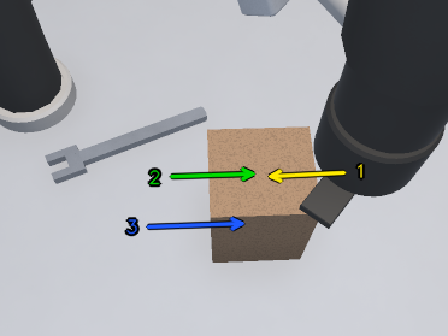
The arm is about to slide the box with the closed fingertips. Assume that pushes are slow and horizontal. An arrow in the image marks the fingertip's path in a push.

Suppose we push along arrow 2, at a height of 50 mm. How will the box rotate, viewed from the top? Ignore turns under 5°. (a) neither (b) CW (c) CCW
b
